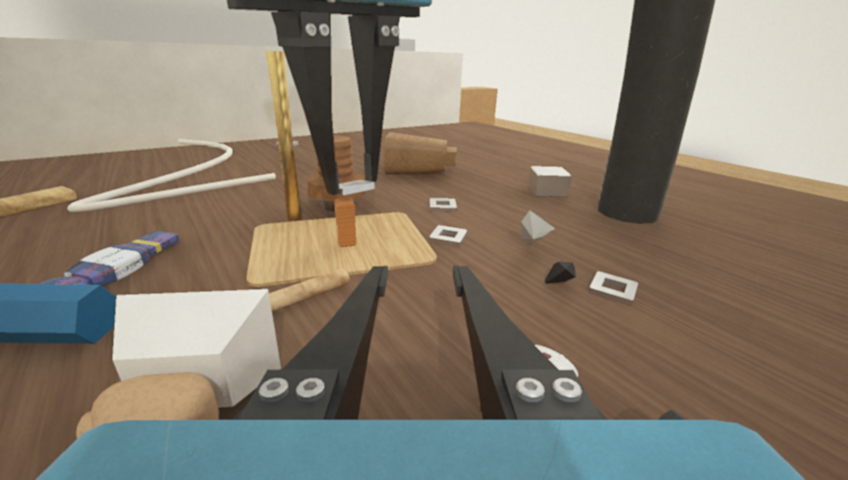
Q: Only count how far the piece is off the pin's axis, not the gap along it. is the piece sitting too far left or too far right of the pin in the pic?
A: too far right
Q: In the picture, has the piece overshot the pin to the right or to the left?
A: It has overshot to the right.
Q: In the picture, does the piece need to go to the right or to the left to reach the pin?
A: It needs to go to the left.
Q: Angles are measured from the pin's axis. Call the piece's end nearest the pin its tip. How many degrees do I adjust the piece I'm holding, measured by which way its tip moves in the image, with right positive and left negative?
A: -6.4°
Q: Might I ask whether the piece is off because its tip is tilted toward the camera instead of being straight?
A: Yes
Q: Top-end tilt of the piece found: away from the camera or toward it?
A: The top end is tilted 9.4° away from the camera.
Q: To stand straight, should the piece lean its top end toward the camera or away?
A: toward
